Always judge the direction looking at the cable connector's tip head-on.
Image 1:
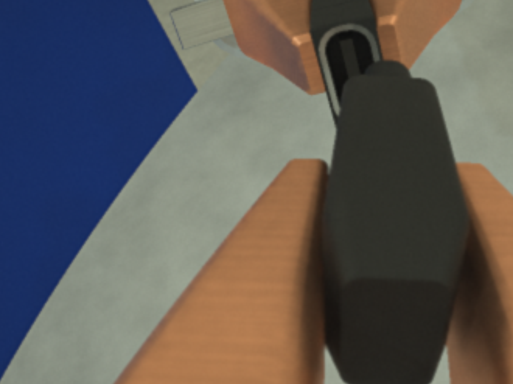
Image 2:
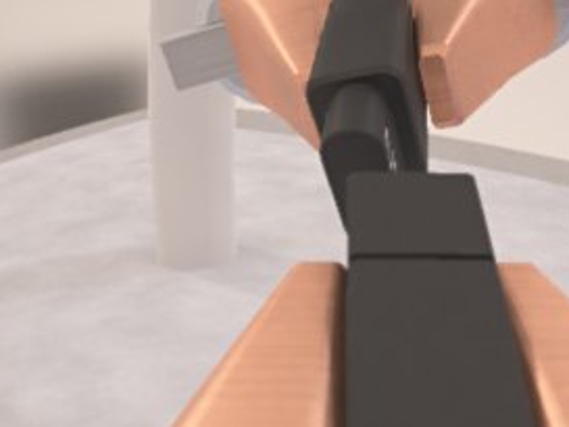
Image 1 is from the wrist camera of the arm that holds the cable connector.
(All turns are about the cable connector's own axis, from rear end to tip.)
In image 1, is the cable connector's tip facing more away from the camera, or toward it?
away
